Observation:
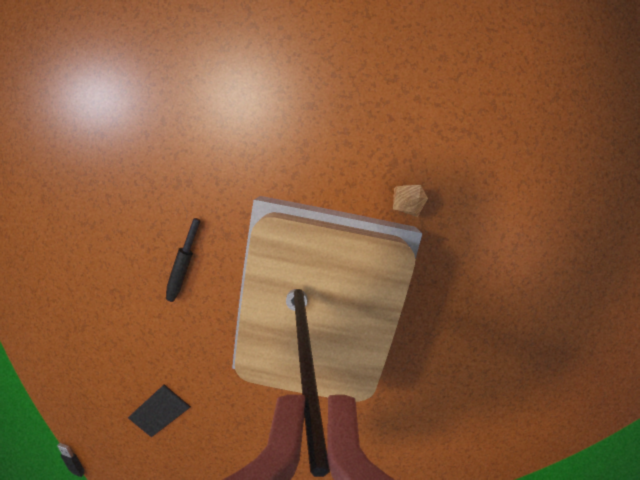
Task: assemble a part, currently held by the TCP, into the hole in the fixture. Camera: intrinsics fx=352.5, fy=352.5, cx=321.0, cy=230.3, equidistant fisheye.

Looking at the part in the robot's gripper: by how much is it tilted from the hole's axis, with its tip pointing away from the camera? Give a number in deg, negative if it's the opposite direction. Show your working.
If it were straight, the part would be seen about 24° from end-on
It's seen about 26° from end-on
Its tail end leans 26 - 24 = 2° further from the camera, so its tip points nearer to the camera
Final answer: -2

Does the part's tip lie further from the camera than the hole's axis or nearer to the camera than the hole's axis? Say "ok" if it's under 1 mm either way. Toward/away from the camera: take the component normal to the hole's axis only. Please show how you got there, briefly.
Tip at (298, 292), hole at (296, 301)
Gap along the axis ≈ 5.5 mm
Pushed straight in, it lands at (299, 287)
Its miss has a component of 14.6 px nearer to the camera
Scale that way ≈ 2.23 px/mm
Offset = 14.6 / 2.23 = 6.5 mm
Final answer: Nearer

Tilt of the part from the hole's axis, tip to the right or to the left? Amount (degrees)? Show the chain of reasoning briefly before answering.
Tip at (298, 292)
50 mm back along its center line: (307, 374)
If it were straight, that would be at (281, 365)
The difference has a component of 27.6 px to the right
At about 3.79 px/mm, that's 27.6 / 3.79 = 7.3 mm
Its tail end leans asin(7.3 / 50) = 8° that way, so its tip points to the left
Final answer: 8 degrees left

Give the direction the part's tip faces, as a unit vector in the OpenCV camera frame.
[-0.11, -0.28, 0.95]

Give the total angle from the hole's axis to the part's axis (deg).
9
